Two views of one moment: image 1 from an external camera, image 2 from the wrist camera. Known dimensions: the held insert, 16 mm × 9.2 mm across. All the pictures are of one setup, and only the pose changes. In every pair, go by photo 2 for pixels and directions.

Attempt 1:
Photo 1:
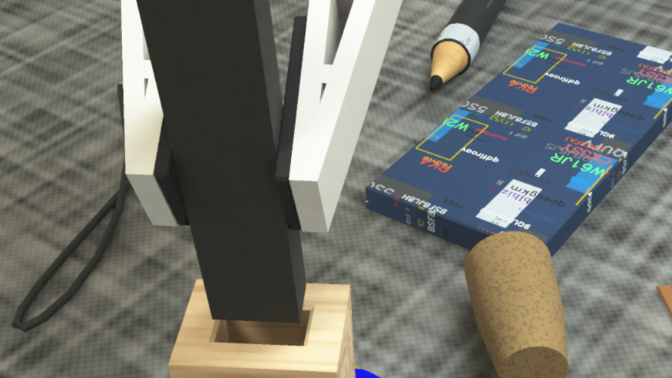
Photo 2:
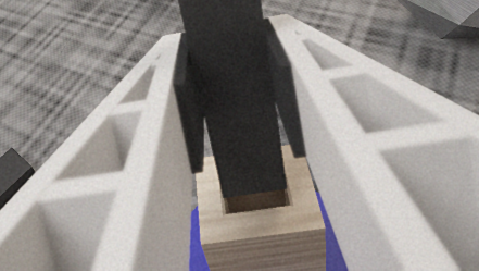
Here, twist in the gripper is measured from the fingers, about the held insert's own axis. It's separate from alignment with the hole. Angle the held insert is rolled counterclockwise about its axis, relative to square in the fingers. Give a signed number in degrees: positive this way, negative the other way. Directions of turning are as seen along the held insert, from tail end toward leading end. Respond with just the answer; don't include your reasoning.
0

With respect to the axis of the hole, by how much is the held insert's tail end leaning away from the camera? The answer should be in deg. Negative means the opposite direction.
11

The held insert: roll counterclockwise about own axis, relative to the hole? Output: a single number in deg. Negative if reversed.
0

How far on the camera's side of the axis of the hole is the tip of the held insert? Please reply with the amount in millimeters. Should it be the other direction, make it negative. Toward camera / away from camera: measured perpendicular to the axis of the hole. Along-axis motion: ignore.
0
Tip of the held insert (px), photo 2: x=252, y=179
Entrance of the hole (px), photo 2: x=254, y=190

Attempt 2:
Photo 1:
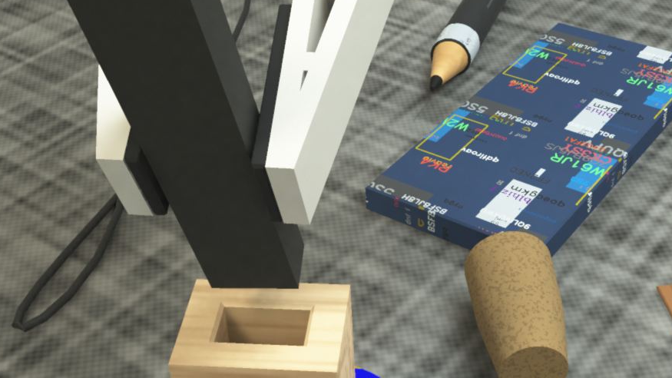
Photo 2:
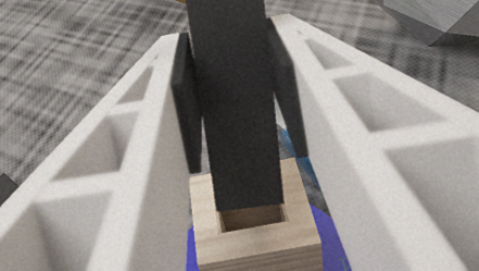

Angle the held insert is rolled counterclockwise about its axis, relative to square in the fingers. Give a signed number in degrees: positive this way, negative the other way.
2

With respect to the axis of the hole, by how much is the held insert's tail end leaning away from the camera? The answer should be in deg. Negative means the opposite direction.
20

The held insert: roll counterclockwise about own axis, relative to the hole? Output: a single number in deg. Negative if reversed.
-1

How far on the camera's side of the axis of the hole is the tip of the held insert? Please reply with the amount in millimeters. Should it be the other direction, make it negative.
3
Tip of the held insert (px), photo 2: x=247, y=195
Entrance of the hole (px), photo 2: x=249, y=207

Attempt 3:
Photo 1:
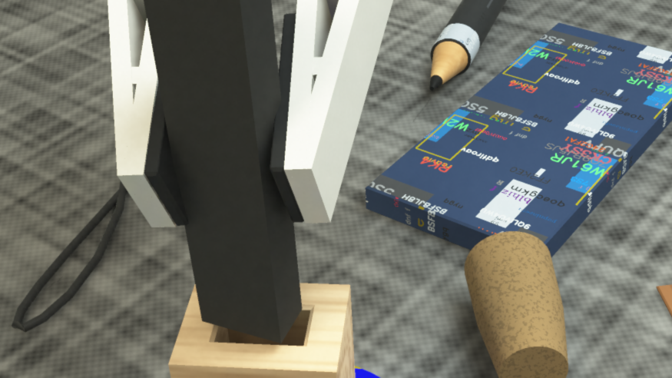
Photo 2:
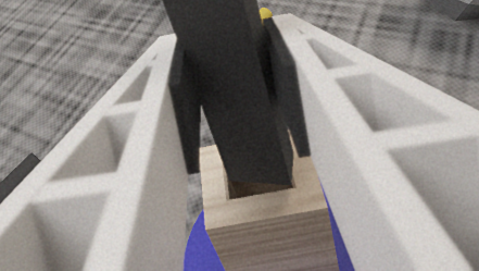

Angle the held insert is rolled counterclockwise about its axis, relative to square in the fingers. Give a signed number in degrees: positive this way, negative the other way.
-17

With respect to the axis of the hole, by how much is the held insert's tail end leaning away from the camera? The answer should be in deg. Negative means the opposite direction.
3

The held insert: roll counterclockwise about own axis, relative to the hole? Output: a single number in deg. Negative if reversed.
-17

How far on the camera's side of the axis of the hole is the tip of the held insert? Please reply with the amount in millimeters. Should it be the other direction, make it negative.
0
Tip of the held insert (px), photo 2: x=261, y=167
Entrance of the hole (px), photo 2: x=257, y=175

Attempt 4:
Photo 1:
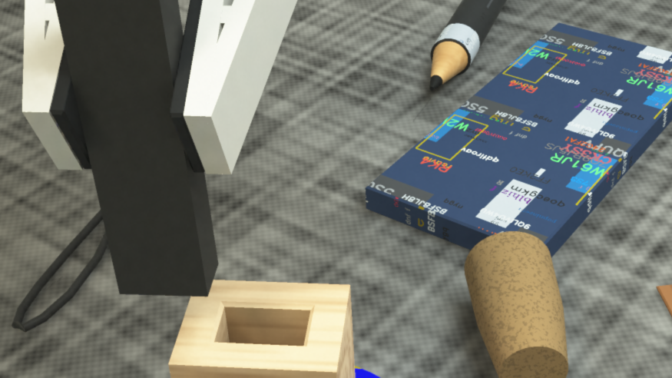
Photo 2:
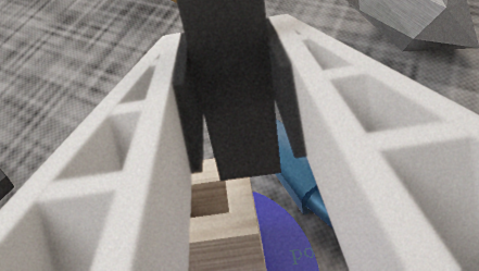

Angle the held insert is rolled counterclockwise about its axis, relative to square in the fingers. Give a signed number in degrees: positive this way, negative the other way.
0

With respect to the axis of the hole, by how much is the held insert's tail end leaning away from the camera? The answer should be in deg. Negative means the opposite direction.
-1

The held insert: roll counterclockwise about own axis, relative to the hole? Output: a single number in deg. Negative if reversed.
0
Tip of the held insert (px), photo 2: x=247, y=162
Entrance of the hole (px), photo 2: x=197, y=198
